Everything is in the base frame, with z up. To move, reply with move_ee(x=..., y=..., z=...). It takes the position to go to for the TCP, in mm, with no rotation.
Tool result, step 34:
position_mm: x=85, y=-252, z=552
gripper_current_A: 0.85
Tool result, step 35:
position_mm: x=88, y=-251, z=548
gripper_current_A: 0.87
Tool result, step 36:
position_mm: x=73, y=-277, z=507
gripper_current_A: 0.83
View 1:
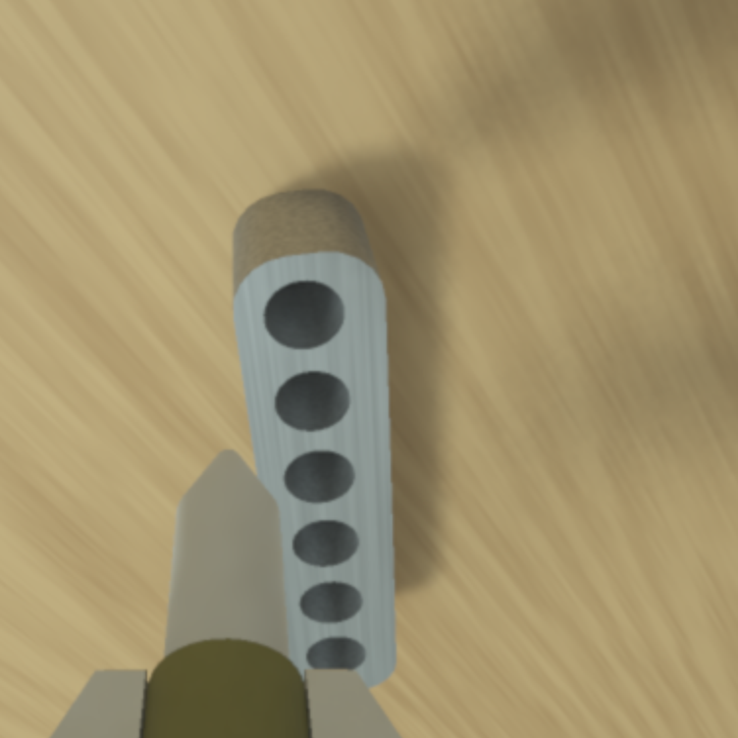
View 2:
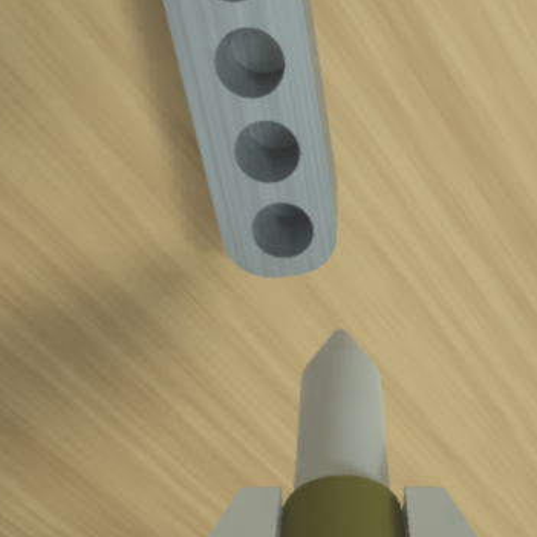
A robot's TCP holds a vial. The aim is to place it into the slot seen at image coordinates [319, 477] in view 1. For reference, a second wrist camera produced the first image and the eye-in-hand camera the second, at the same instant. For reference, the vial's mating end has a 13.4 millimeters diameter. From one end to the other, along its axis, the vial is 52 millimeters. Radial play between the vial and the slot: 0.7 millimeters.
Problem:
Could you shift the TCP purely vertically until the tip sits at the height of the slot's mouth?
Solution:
move_ee(x=73, y=-277, z=467)
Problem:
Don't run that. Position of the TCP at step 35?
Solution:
x=88, y=-251, z=548
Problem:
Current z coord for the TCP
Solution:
507
